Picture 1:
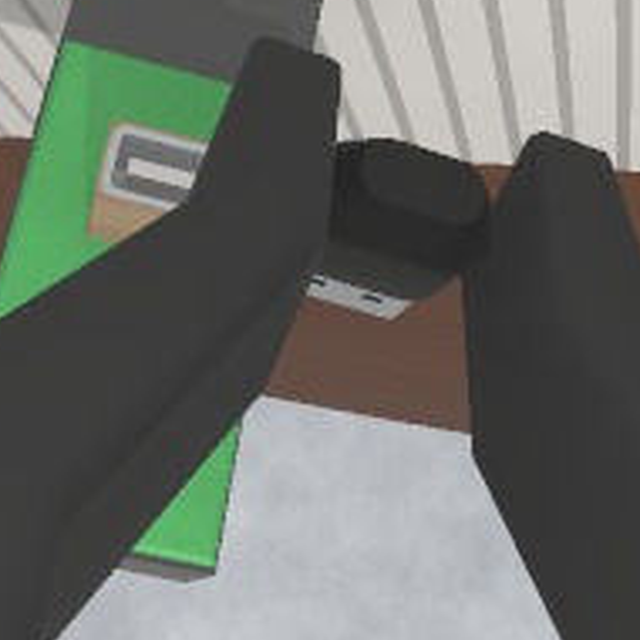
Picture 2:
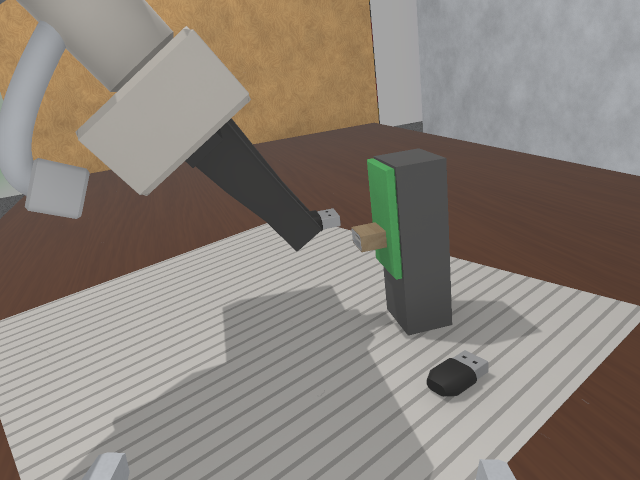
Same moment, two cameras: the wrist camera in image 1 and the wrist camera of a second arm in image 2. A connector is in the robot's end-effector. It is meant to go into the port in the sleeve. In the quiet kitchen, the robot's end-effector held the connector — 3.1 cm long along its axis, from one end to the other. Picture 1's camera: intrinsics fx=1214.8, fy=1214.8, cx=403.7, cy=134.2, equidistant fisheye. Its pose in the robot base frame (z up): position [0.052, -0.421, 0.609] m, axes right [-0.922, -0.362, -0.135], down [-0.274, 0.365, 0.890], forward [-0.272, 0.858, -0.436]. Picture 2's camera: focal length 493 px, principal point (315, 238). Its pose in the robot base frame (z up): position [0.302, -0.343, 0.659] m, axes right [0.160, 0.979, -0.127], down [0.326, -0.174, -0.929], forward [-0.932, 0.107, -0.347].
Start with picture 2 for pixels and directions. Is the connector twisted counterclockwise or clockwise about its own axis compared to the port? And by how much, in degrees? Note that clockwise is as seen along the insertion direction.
4° clockwise

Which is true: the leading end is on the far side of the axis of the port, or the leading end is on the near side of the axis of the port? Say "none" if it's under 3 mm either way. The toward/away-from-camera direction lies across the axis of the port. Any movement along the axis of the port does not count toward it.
far side

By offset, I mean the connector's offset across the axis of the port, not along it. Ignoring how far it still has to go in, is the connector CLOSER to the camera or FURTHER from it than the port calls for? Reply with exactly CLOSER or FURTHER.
FURTHER

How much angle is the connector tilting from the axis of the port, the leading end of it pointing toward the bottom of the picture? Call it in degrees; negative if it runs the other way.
0

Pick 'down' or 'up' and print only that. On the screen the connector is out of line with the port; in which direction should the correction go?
down

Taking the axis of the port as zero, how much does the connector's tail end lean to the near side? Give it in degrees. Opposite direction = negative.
0

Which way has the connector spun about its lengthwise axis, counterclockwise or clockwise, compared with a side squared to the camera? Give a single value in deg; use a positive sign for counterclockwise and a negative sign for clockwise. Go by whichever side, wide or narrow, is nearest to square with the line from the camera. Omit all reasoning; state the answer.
-22
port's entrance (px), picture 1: (177, 175)
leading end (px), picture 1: (337, 275)
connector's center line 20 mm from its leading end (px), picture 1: (389, 219)
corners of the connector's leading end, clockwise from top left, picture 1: (282, 228), (404, 266), (392, 321), (268, 283)
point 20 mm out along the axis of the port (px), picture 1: (204, 107)
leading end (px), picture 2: (337, 217)
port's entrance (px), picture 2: (356, 239)
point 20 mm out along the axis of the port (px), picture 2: (323, 246)
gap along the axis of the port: 5.4 mm
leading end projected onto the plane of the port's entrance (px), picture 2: (345, 215)
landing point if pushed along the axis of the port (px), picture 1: (326, 287)

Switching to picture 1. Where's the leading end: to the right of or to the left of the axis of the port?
right

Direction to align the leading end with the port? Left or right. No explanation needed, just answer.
left
